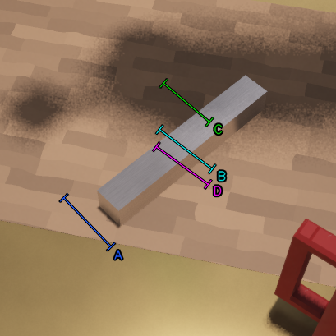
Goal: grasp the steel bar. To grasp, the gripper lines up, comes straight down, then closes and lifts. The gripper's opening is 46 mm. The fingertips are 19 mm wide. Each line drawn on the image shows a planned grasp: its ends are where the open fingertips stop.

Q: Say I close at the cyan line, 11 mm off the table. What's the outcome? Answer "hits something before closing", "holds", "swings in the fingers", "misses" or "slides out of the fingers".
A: holds
